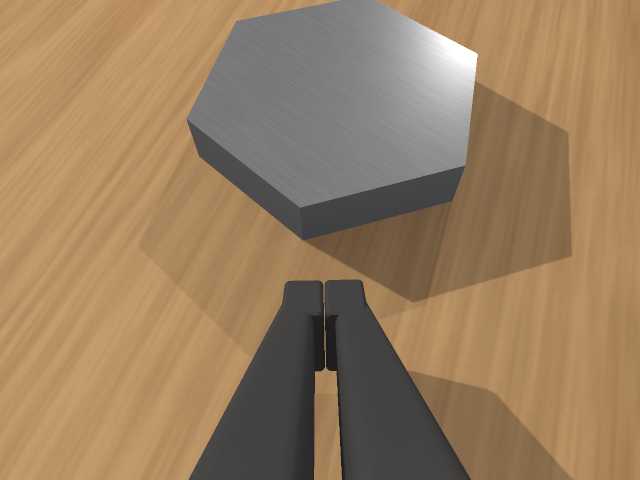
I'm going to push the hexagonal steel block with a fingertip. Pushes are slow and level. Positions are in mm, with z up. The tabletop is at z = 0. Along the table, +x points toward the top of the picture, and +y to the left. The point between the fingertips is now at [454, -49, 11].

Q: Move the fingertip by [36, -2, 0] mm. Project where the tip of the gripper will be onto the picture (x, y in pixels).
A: [331, 175]

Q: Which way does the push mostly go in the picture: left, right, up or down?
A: up

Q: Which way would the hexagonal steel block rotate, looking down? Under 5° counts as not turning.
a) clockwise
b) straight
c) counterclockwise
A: b
